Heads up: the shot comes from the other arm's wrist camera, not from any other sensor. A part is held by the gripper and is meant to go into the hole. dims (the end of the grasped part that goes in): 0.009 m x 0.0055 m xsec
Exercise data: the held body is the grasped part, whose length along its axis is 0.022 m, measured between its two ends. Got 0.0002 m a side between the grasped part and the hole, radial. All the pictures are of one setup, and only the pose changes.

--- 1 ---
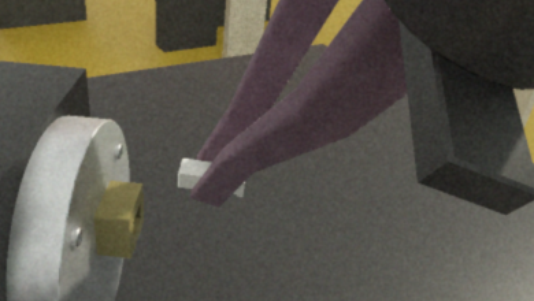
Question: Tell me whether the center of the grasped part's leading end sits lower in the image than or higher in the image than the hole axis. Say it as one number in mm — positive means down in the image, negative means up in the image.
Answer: -16.2
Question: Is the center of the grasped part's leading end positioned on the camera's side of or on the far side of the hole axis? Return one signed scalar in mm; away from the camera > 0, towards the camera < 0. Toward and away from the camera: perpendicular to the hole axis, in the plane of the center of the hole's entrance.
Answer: 23.6
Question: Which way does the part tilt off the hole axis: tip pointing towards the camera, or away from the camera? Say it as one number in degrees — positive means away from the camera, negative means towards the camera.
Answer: 0
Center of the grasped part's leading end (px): (180, 172)

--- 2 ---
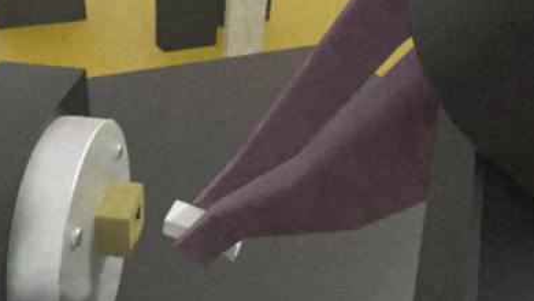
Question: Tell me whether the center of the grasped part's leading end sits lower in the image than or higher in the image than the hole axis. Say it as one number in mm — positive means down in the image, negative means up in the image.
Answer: -2.1
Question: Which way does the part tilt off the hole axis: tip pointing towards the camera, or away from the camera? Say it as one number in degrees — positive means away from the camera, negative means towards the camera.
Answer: 4
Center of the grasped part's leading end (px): (169, 216)

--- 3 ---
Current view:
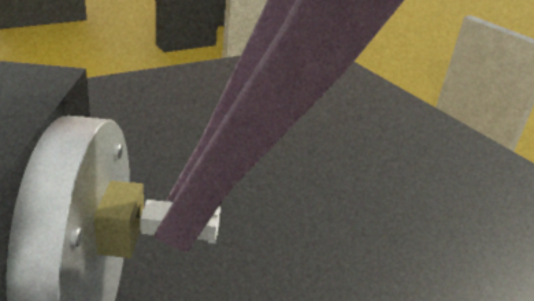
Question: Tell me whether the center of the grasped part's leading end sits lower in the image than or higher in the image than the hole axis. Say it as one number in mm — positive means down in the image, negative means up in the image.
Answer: -1.3
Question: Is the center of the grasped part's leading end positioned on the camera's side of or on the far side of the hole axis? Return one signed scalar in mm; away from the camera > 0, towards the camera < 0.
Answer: 0.8
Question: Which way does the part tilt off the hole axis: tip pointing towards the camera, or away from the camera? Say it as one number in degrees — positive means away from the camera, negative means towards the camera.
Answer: 1
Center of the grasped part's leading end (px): (143, 216)

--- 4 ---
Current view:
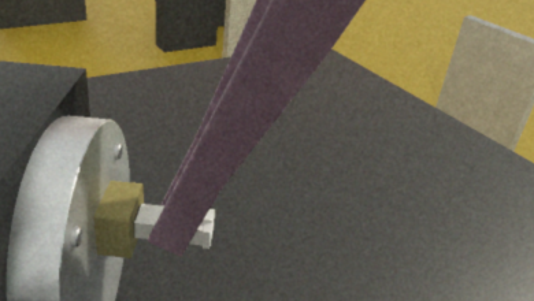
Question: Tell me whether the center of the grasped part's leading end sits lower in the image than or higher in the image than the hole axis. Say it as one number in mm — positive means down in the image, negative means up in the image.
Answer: 0.0
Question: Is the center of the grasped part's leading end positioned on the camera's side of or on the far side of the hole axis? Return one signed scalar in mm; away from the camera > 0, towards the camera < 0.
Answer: 0.1
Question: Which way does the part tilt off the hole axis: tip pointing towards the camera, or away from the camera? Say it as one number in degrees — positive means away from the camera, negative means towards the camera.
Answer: 0
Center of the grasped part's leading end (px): (137, 220)

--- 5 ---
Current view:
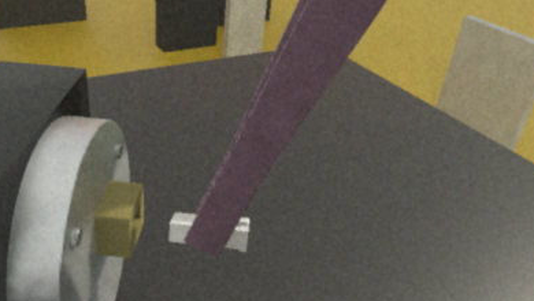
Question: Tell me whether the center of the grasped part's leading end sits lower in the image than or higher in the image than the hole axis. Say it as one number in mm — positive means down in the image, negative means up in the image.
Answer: 0.6
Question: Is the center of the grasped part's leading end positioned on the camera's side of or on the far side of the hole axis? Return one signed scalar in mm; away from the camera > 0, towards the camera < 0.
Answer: -1.3
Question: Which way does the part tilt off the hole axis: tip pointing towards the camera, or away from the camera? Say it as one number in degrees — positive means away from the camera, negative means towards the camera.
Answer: 0
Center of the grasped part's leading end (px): (171, 226)

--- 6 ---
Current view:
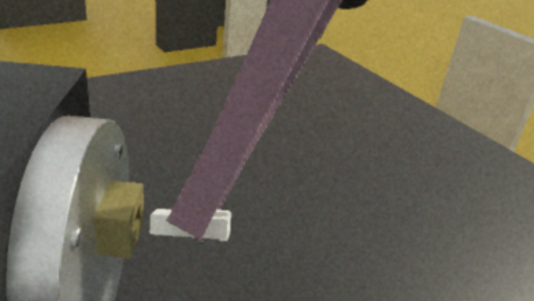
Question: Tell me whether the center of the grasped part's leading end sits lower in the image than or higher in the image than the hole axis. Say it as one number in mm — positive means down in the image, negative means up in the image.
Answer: -0.3
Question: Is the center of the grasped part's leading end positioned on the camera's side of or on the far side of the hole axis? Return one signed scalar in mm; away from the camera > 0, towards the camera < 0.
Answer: -1.9
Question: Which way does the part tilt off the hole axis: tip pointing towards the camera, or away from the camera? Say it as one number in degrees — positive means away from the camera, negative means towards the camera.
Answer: 3
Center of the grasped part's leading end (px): (153, 221)

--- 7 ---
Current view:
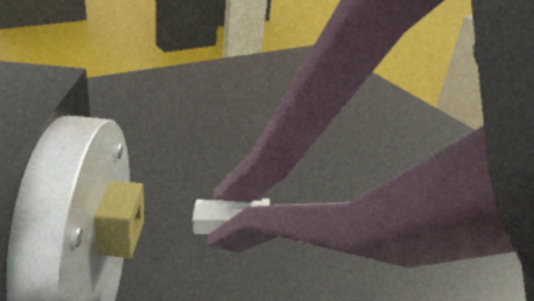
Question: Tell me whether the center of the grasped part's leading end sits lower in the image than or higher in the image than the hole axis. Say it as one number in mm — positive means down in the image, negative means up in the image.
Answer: -2.9
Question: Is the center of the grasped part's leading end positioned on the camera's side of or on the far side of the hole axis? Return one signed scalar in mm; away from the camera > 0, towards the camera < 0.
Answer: 3.6
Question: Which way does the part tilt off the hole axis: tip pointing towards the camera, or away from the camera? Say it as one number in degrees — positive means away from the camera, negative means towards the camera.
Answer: 3
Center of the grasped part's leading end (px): (194, 216)

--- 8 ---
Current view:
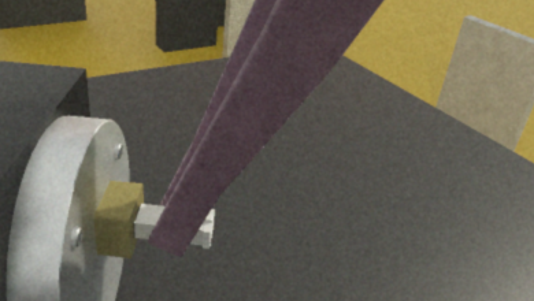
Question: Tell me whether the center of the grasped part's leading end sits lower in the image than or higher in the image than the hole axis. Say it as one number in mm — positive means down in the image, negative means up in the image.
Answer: 0.0
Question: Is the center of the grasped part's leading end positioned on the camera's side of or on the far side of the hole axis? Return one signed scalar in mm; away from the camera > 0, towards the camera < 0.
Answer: 0.0
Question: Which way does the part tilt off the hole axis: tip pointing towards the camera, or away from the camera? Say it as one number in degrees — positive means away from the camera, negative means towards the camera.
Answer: 0
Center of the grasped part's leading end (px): (137, 220)
